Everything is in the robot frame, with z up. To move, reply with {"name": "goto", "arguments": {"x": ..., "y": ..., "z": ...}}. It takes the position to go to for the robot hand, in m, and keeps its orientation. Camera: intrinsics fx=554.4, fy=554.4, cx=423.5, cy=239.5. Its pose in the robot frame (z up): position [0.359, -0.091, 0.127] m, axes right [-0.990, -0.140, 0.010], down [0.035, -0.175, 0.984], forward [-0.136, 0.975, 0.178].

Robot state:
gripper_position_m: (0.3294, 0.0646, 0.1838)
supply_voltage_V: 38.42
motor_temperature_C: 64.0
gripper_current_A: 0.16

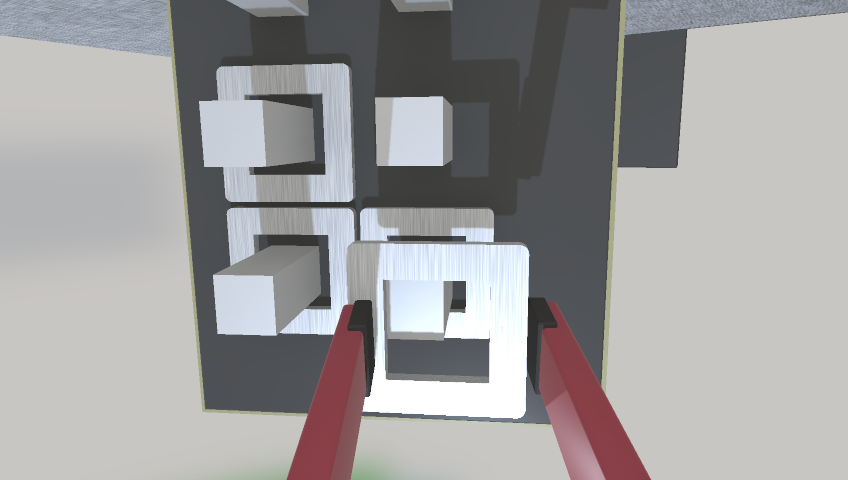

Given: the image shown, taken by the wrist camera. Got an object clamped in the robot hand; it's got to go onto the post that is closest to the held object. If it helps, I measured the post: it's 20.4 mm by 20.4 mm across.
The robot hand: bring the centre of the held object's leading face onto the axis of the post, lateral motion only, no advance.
{"name": "goto", "arguments": {"x": 0.3381, "y": 0.0668, "z": 0.1809}}
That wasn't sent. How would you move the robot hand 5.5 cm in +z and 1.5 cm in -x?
{"name": "goto", "arguments": {"x": 0.3144, "y": 0.0646, "z": 0.2388}}
